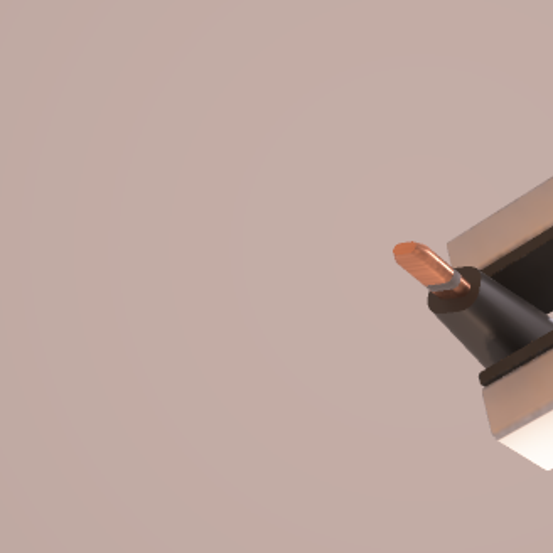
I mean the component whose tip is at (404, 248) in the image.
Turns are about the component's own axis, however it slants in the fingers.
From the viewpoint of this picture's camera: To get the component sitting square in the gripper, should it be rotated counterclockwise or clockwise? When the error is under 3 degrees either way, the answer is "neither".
counterclockwise
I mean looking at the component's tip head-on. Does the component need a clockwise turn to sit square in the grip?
no
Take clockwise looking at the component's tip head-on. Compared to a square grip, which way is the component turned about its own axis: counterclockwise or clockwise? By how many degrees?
23 degrees clockwise
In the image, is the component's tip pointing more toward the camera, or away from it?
toward
